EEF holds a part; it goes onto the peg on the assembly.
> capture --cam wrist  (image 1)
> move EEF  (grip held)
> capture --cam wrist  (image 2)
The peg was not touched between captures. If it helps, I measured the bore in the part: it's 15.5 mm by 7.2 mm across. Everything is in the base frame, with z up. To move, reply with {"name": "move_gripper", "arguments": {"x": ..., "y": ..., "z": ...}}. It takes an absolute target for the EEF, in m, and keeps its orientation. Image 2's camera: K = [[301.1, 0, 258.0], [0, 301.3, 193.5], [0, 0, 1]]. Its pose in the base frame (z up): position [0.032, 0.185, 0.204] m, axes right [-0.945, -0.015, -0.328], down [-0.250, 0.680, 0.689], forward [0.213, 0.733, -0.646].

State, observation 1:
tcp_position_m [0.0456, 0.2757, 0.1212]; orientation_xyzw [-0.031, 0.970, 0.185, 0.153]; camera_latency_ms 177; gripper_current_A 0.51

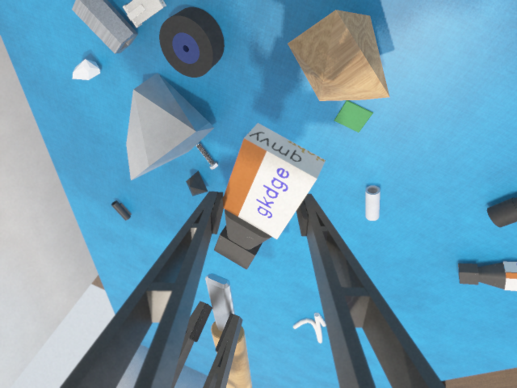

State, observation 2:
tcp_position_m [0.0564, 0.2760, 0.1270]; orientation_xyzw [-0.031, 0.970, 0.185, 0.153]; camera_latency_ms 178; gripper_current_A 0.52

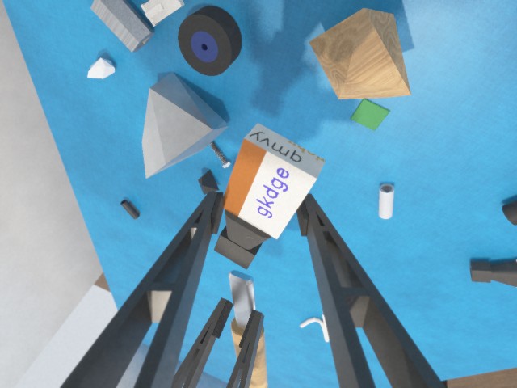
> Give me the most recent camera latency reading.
178 ms
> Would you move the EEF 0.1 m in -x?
{"name": "move_gripper", "arguments": {"x": -0.0436, "y": 0.2760, "z": 0.1270}}
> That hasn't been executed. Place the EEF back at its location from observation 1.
{"name": "move_gripper", "arguments": {"x": 0.0456, "y": 0.2757, "z": 0.1212}}
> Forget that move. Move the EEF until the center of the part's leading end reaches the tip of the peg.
{"name": "move_gripper", "arguments": {"x": 0.0527, "y": 0.2920, "z": 0.1298}}
